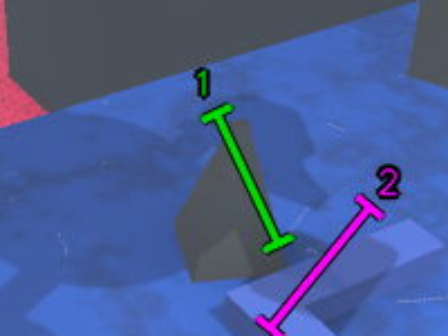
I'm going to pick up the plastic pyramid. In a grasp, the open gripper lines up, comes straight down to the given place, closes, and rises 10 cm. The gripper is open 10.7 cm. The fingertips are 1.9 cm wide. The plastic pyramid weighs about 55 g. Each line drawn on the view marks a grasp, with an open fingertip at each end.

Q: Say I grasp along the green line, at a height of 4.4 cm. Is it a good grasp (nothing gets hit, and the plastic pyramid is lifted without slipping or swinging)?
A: Yes.
